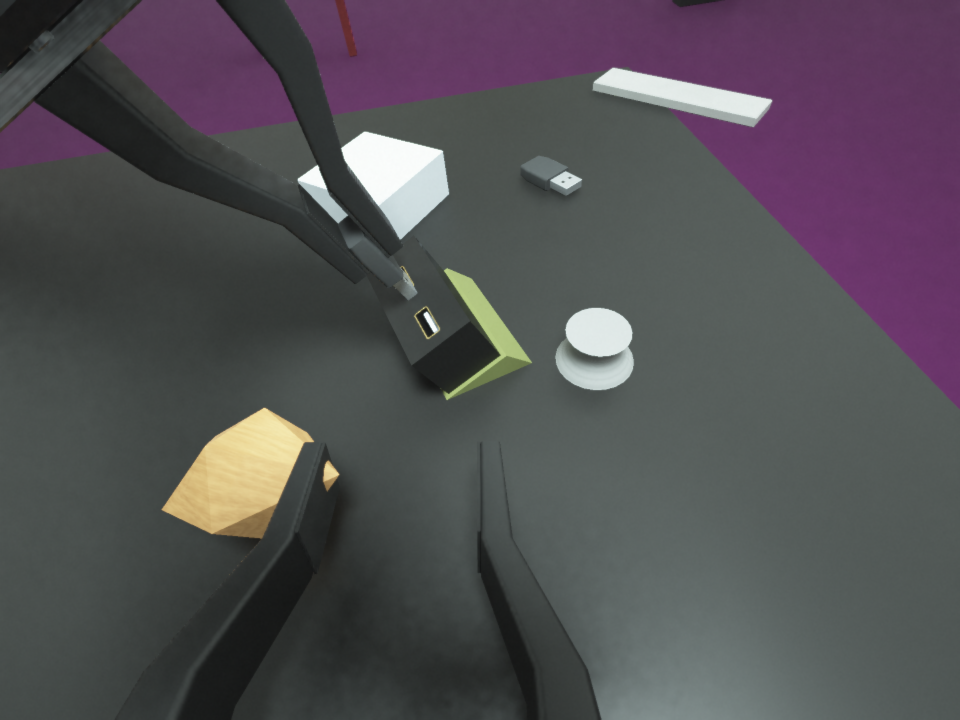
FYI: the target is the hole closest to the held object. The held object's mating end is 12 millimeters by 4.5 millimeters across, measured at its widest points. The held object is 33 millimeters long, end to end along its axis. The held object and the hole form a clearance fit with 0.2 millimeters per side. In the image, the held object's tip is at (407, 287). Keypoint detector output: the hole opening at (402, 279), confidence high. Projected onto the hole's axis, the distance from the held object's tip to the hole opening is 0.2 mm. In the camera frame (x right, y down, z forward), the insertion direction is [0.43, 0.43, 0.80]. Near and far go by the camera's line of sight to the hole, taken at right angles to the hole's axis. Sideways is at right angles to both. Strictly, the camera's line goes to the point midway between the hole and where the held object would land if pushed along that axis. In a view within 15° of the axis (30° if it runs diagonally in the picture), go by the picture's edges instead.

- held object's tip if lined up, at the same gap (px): (402, 279)
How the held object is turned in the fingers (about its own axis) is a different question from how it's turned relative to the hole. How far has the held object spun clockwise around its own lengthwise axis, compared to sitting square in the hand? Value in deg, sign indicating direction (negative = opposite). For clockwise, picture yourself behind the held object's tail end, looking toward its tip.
+1
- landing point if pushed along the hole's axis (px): (407, 287)
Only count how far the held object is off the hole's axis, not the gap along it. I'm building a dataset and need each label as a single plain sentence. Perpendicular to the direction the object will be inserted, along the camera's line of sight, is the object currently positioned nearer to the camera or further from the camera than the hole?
It is positioned nearer to the camera.
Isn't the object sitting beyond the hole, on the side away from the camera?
No
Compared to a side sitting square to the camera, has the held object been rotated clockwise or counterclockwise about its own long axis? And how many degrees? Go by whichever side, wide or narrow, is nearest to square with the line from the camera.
clockwise, 11°
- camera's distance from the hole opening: 18.8 cm
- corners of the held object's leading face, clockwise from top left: (397, 281), (407, 274), (418, 293), (408, 301)
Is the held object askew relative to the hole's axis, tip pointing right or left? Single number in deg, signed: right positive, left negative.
0
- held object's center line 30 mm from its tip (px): (356, 236)
